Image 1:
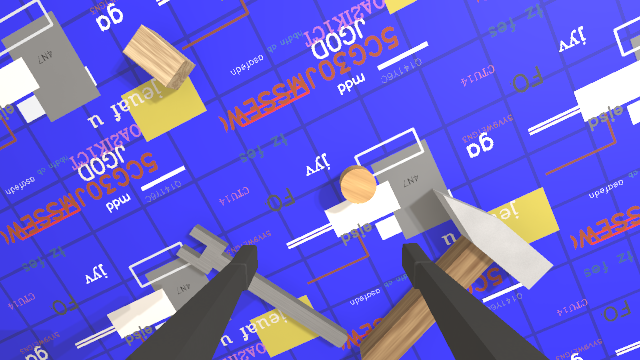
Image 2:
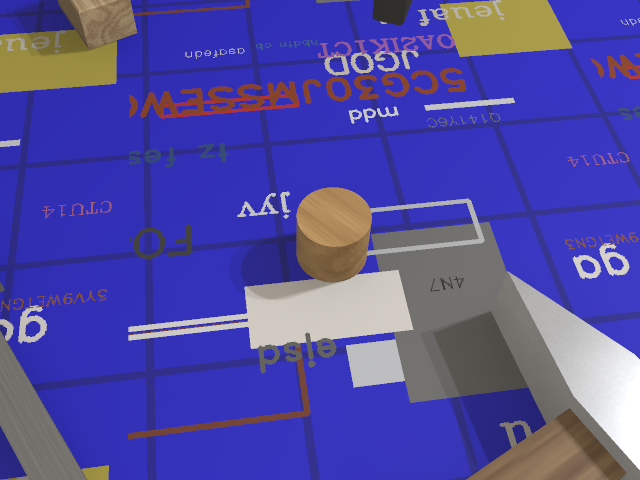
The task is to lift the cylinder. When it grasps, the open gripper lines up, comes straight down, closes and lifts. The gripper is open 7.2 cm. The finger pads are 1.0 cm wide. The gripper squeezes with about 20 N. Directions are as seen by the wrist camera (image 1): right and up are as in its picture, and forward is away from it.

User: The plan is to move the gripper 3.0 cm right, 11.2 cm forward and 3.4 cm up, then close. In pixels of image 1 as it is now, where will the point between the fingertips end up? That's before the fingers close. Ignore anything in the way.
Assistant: (361, 184)

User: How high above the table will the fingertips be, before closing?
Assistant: 1.7 cm

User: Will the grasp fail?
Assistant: No.

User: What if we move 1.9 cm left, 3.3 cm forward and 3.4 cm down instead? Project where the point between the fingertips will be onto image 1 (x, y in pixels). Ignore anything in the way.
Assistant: (295, 300)
